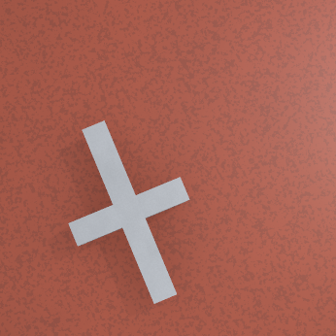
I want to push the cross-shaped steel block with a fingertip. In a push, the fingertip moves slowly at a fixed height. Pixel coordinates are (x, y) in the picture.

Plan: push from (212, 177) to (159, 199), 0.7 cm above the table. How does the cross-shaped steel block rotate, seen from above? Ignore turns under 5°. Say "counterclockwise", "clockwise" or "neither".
neither
